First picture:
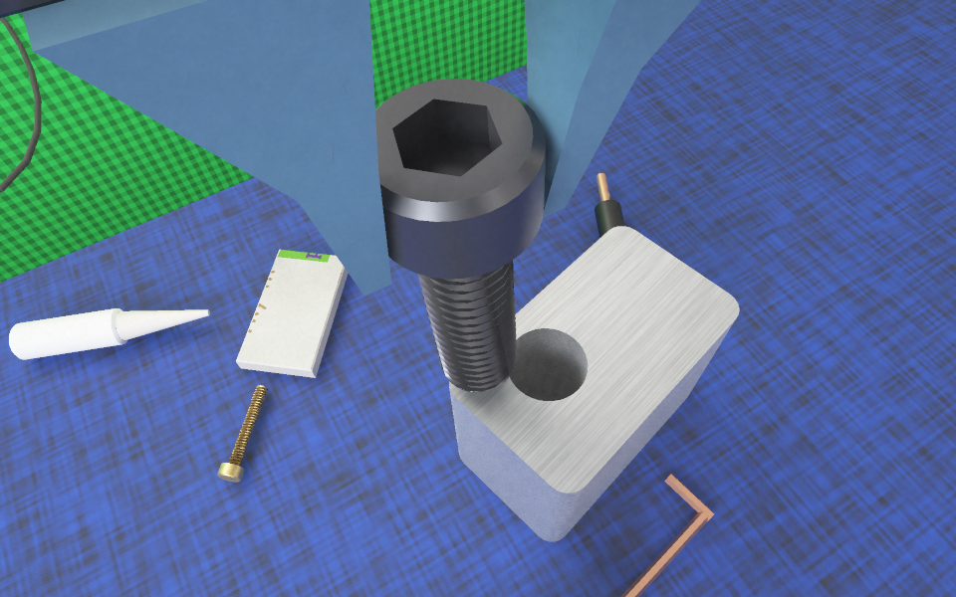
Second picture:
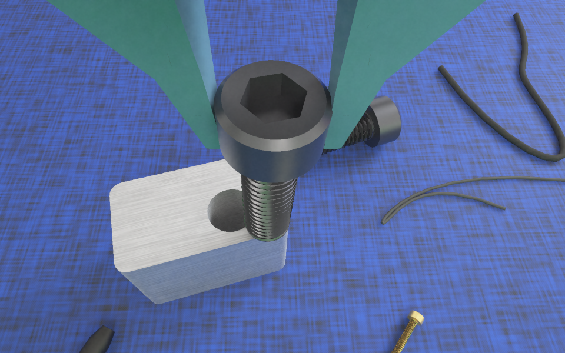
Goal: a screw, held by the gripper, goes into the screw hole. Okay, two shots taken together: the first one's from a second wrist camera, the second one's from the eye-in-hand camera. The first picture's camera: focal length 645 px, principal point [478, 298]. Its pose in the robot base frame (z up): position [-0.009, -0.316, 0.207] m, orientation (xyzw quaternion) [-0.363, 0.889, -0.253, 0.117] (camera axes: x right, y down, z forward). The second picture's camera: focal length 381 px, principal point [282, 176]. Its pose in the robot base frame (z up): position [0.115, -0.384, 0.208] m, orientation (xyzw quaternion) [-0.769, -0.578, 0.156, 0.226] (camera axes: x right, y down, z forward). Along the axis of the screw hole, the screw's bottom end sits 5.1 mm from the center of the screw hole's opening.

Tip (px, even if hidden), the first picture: [478, 359]
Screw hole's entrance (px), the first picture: [547, 363]
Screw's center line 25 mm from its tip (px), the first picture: [471, 309]
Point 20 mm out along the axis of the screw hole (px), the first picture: [552, 325]
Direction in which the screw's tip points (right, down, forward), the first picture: [0.07, 0.53, 0.84]
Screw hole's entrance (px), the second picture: [231, 209]
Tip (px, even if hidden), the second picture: [266, 221]
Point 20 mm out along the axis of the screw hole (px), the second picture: [226, 187]
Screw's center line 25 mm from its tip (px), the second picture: [268, 193]
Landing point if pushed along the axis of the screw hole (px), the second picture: [267, 226]
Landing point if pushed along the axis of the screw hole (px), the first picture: [478, 367]
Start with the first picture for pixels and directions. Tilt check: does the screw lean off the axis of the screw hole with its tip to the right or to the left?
Right
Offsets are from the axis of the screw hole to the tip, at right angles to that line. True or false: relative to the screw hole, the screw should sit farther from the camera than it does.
True
